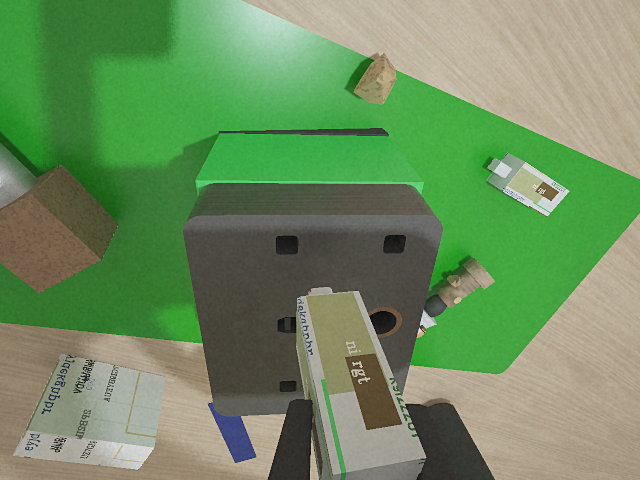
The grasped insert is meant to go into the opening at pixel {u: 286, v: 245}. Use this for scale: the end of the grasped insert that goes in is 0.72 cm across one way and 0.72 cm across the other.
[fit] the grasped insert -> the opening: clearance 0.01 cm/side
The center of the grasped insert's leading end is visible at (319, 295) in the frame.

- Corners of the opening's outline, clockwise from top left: (275, 235), (298, 235), (298, 254), (275, 254)
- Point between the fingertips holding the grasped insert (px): (357, 407)
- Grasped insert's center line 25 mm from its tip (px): (337, 361)
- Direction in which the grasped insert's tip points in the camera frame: [-0.19, -0.55, 0.81]
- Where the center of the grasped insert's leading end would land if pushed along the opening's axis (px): (316, 265)
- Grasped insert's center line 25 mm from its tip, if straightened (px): (327, 360)

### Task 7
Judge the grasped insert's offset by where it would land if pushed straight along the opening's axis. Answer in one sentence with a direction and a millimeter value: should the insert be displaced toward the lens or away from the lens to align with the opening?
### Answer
It should be displaced 9 mm toward the lens.

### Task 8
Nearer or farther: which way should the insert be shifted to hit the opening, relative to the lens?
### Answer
Nearer

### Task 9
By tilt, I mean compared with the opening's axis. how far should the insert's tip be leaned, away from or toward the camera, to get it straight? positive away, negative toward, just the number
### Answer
+3°

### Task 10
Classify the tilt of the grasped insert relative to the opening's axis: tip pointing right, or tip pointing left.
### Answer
Left

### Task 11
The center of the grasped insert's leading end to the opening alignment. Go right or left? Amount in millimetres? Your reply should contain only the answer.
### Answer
9 mm left

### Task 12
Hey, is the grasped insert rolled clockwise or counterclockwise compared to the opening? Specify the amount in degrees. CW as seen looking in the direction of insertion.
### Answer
0°
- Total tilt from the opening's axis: 7°
